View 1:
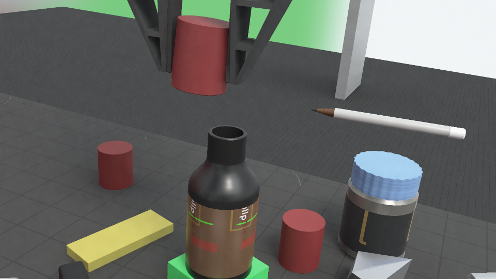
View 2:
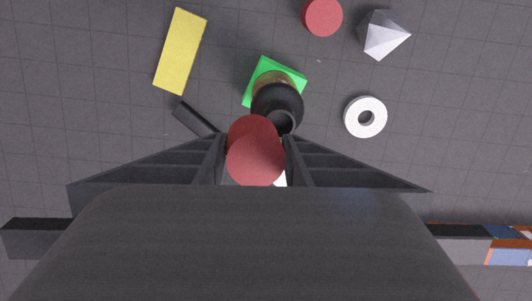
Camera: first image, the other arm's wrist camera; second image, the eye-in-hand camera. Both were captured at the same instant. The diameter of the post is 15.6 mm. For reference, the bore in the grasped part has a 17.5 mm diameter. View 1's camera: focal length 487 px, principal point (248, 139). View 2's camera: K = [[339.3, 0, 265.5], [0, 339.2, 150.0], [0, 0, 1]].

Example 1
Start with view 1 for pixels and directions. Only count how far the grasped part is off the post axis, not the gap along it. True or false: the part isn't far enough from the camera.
False
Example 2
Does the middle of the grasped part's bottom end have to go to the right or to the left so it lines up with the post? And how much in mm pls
12 mm right
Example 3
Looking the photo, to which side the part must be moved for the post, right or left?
Right
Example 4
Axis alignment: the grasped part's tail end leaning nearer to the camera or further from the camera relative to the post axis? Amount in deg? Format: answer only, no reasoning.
0°
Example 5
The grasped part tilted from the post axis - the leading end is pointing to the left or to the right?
left
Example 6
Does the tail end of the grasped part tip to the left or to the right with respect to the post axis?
right
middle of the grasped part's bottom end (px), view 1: (198, 86)
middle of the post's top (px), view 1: (227, 131)
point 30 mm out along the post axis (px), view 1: (232, 58)
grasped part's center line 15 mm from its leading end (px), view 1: (203, 49)
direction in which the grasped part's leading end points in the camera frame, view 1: [-0.16, 0.92, 0.37]
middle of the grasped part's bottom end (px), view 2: (252, 138)
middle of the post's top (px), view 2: (280, 125)
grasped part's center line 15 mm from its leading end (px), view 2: (254, 151)
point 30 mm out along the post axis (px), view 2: (284, 149)
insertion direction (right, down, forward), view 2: [-0.02, -0.40, 0.92]
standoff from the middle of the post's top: 17 mm
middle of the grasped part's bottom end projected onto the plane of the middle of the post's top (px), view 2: (252, 125)
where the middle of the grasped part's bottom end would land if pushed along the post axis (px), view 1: (197, 126)
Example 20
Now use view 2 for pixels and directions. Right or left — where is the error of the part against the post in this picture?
Left
